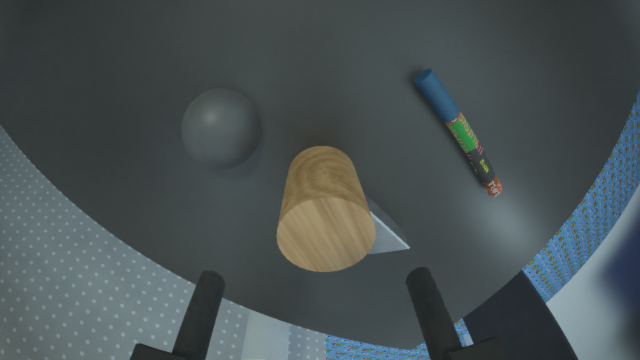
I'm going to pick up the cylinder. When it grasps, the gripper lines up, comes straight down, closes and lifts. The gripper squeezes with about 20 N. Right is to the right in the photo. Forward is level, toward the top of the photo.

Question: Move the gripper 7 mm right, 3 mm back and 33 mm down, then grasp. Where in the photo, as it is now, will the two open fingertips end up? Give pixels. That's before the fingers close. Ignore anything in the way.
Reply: [251, 240] and [399, 236]

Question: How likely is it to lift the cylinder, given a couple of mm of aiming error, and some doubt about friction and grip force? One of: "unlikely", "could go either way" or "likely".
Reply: could go either way

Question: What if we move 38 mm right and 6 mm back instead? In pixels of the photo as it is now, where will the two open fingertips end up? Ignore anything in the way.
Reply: [305, 291] and [466, 275]

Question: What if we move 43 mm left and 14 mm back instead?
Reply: [162, 288] and [314, 301]

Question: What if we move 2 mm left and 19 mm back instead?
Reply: [231, 302] and [394, 300]

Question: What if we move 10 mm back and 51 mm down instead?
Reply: [249, 230] and [380, 228]
